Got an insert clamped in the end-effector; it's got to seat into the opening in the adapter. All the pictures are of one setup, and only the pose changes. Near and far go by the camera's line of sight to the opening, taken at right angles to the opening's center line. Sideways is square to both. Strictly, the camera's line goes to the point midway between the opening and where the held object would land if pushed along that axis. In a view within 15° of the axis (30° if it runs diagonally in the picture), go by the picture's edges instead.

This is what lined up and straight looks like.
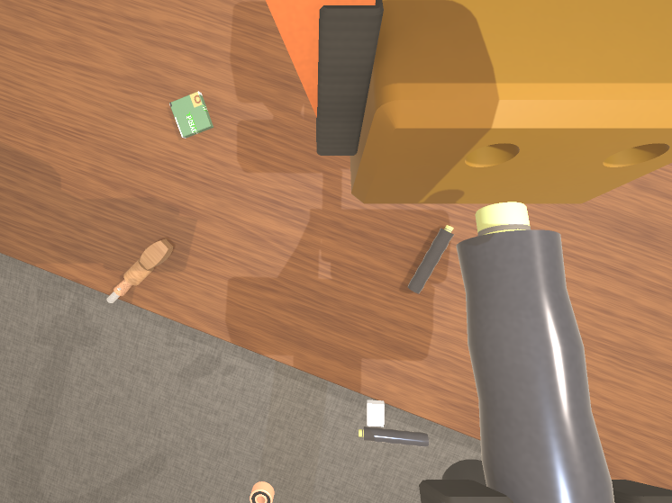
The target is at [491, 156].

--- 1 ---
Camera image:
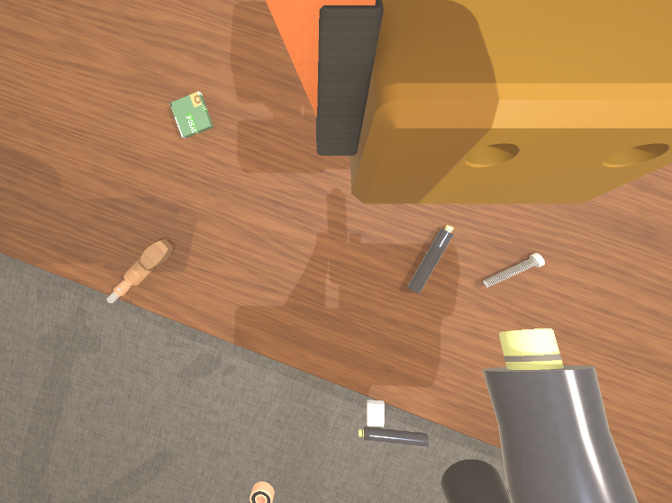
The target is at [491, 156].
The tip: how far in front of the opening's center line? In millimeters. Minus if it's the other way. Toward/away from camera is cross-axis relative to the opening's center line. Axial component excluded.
-3.6

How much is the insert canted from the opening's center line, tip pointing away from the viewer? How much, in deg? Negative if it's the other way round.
2
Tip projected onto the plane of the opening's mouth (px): [497, 164]
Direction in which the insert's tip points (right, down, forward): [-0.05, -0.94, 0.34]
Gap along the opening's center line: 26.0 mm

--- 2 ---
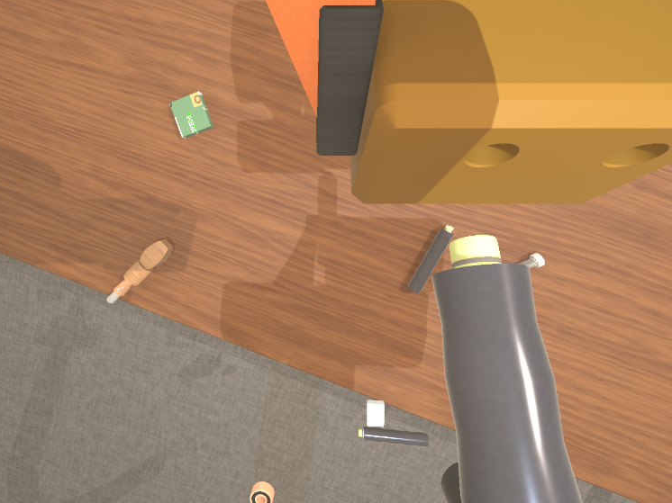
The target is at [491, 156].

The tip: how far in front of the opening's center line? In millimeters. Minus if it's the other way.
-0.8

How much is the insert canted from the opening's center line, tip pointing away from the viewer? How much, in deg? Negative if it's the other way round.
2
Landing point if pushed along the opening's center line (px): [461, 164]
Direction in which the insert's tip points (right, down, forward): [-0.02, -0.95, 0.32]
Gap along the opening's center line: 13.0 mm

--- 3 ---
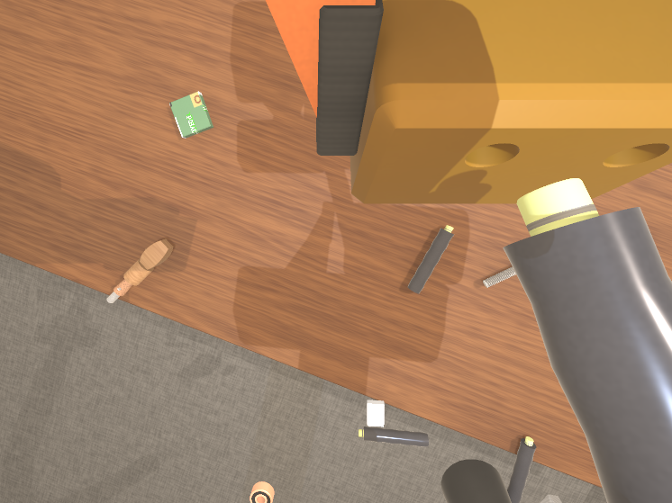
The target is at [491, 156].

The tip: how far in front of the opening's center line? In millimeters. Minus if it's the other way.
8.5

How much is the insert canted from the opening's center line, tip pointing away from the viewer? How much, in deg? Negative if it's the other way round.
-8
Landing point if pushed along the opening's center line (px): [531, 116]
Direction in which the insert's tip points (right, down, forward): [-0.24, -0.94, 0.25]
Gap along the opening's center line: 10.0 mm
